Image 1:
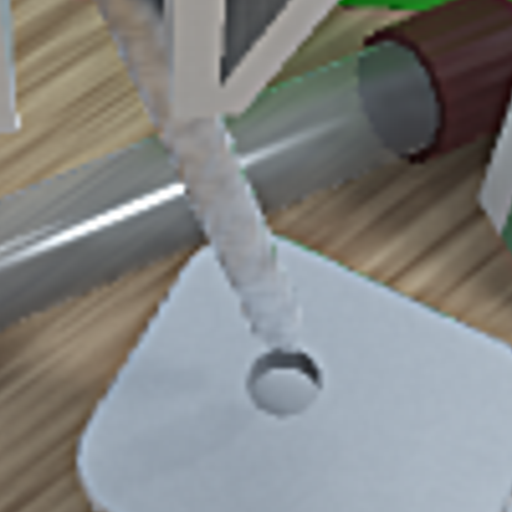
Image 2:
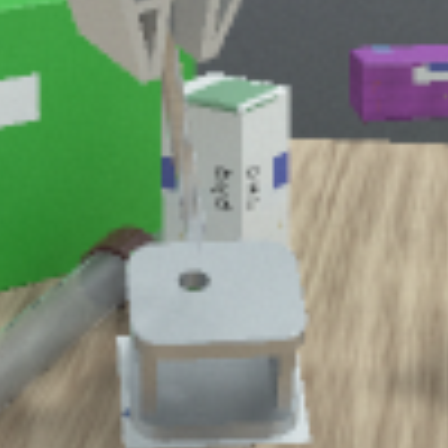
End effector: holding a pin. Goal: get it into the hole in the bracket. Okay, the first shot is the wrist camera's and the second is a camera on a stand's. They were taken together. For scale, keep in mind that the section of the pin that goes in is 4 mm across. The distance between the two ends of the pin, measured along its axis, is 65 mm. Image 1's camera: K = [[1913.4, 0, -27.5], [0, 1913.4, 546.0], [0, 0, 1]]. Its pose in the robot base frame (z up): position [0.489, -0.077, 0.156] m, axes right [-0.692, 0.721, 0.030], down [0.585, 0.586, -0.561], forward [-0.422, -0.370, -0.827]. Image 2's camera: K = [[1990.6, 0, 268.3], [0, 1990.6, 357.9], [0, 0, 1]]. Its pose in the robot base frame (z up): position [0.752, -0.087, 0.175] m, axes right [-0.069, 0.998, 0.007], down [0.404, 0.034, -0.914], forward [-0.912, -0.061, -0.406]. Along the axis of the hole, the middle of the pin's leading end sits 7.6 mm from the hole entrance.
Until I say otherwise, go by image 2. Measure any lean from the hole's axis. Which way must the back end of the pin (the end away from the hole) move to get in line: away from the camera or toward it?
Away from the camera

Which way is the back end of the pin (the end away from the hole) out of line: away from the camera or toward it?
Toward it

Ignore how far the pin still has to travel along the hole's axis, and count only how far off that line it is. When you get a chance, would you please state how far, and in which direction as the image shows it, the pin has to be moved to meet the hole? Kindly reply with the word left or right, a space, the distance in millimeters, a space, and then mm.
left 0.7 mm

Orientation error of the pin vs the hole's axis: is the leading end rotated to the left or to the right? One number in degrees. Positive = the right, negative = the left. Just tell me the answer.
7

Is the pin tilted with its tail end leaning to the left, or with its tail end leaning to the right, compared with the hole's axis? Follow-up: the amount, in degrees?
7 degrees left

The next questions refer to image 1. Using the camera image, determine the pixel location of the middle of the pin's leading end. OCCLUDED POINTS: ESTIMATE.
x=290, y=350

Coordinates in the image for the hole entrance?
x=283, y=382

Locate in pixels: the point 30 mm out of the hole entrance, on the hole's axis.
x=279, y=221

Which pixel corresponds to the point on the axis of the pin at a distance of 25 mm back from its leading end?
x=229, y=213

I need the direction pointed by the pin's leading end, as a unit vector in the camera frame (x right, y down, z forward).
[0.32, 0.28, 0.91]

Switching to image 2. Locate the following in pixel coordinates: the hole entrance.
x=193, y=281

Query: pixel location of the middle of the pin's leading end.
x=198, y=251

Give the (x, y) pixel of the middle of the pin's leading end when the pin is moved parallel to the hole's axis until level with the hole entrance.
x=197, y=280

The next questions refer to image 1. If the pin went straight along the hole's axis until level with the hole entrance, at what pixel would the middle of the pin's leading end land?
x=290, y=385
